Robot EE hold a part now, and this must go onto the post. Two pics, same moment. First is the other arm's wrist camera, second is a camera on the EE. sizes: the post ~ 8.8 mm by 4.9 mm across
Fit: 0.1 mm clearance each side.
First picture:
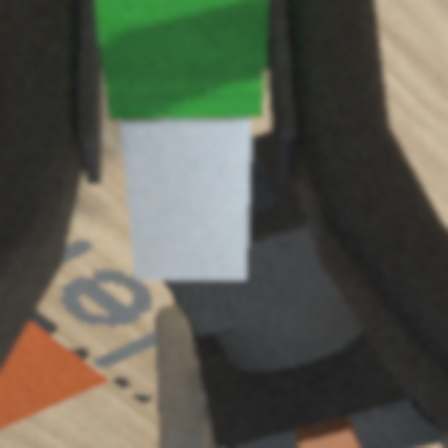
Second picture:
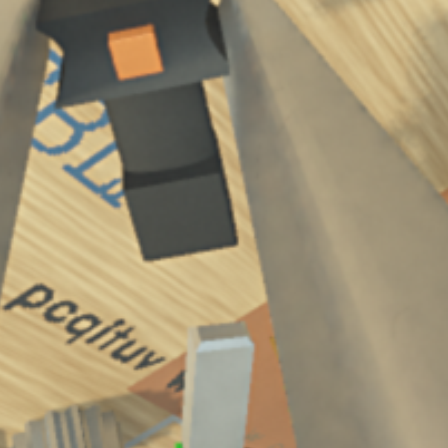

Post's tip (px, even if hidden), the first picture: (189, 257)
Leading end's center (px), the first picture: (219, 196)
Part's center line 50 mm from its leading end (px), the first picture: (329, 406)
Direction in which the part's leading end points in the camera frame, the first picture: [-0.34, -0.62, -0.71]
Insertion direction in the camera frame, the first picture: [-0.10, -0.64, -0.76]
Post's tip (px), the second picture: (221, 331)
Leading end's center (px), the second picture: (188, 230)
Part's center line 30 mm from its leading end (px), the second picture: (147, 69)
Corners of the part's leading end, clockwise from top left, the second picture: (141, 215), (231, 199), (239, 247), (143, 264)
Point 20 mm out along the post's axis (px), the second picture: (230, 221)
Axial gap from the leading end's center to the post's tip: 9.9 mm
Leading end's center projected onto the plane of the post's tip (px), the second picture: (185, 281)
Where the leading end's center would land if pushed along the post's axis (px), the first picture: (219, 139)
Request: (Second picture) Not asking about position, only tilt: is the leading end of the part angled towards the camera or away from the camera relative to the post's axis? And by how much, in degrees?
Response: Away, 5 degrees
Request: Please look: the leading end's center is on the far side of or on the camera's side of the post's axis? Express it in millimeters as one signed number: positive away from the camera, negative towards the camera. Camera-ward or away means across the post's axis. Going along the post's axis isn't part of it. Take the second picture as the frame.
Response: 9.7
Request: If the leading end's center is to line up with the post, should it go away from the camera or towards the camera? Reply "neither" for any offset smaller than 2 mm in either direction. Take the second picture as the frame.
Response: Towards
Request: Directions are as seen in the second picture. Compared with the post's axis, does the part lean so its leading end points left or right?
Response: Right
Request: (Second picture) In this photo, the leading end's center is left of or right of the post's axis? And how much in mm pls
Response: Left, 6.1 mm
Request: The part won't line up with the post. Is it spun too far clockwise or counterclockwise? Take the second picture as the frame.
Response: It's spun 10° too far clockwise.
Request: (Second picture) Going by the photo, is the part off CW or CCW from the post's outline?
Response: It's off 10° CW.
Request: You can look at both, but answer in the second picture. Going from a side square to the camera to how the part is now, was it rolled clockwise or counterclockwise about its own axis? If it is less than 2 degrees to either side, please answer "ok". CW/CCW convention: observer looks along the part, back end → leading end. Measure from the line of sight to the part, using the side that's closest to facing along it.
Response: Clockwise
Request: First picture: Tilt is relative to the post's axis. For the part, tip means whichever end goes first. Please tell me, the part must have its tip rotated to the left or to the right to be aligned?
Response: To the right.
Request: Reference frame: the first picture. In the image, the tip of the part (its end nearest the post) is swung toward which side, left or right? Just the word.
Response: left
